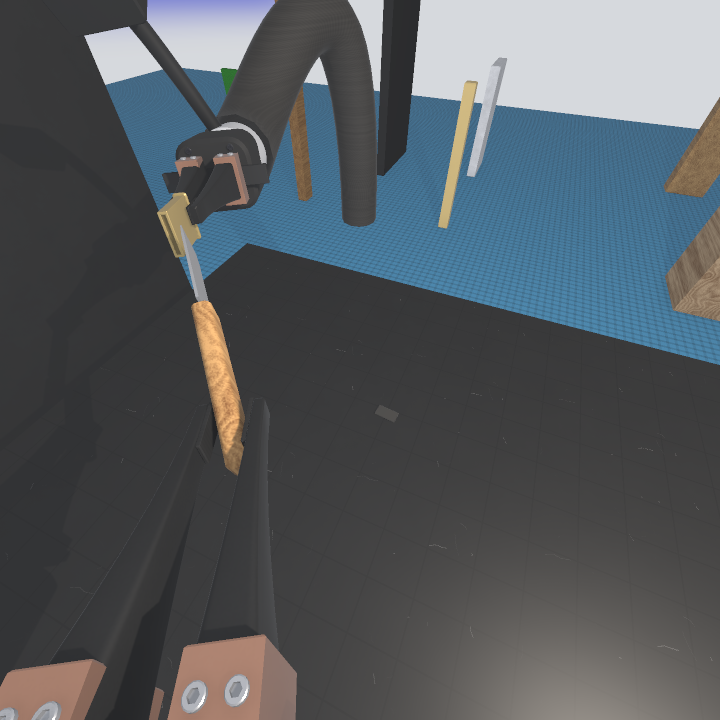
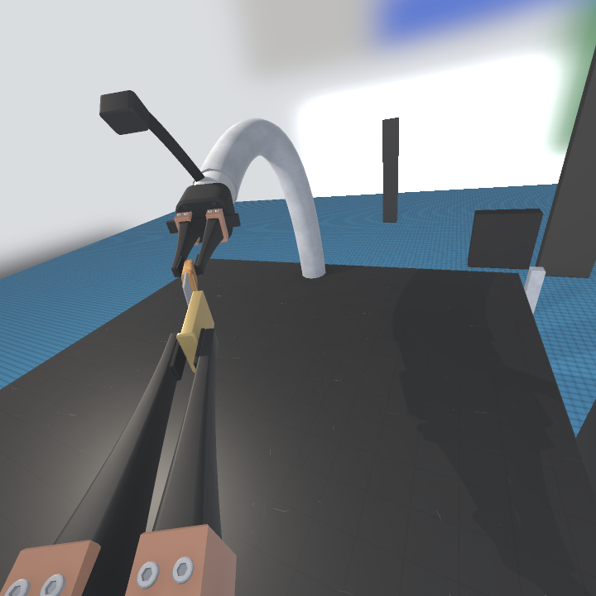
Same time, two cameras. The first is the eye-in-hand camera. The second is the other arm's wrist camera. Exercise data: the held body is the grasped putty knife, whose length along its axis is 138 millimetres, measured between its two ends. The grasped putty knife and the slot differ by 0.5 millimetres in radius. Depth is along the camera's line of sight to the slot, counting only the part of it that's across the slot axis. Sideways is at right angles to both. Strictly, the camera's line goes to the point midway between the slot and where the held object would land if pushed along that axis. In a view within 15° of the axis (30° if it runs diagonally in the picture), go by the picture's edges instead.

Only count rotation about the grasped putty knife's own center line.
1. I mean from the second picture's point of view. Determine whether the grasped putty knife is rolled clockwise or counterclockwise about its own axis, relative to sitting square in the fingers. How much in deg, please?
Counterclockwise, 3.0°
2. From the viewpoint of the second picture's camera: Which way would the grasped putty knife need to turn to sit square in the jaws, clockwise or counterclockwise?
Clockwise
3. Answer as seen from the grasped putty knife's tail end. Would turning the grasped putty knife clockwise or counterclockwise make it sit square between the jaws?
Counterclockwise
